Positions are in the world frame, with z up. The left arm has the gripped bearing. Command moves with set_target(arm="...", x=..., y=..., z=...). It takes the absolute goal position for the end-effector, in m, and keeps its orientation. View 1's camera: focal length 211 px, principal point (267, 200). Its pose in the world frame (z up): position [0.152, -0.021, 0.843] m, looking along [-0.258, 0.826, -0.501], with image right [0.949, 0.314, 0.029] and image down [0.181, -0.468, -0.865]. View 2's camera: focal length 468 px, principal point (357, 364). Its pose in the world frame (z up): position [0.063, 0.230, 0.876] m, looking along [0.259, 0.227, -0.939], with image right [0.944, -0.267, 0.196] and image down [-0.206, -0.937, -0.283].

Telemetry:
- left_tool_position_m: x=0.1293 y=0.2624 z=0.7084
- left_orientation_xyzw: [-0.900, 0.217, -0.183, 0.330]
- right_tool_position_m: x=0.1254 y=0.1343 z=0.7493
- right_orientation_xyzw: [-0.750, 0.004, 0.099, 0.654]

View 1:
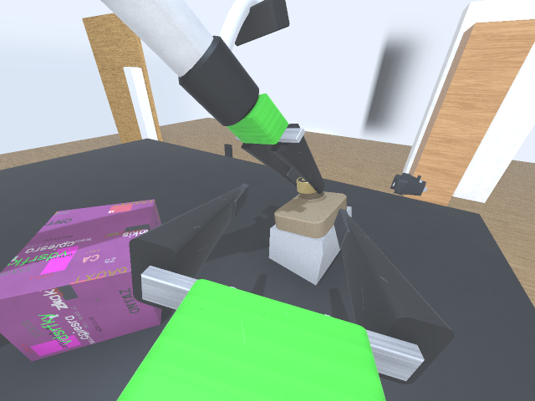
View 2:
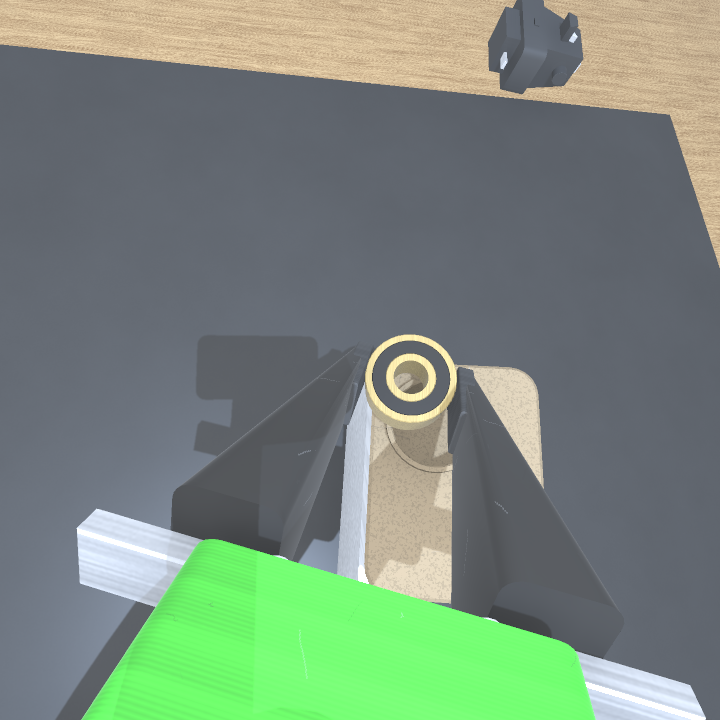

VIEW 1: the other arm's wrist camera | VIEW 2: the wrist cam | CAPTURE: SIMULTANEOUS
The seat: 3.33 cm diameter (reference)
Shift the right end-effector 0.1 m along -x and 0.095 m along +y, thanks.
set_target(arm="right", x=0.0254, y=0.2293, z=0.7493)
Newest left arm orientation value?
[-0.900, 0.217, -0.183, 0.330]
